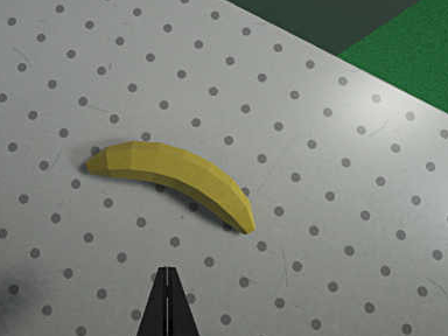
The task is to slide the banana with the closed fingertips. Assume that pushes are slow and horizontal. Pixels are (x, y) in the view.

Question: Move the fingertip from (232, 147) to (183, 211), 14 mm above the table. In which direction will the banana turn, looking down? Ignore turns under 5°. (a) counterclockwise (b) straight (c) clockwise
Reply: c

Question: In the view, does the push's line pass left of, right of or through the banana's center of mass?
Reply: Right of it

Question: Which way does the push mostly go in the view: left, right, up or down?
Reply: down
